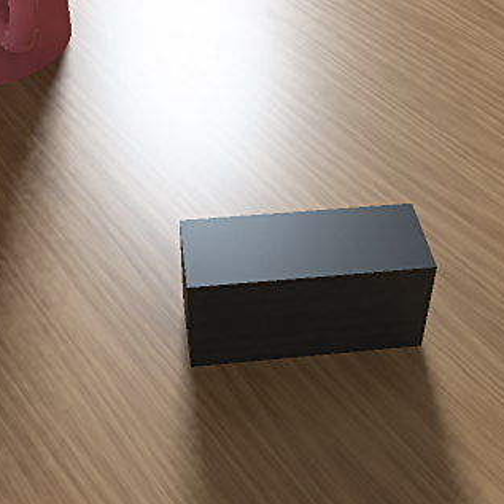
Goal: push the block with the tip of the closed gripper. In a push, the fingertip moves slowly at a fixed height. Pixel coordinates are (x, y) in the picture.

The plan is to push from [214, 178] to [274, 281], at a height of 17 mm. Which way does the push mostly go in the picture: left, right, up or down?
down

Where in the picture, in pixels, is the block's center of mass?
[302, 284]

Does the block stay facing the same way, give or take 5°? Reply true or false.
false
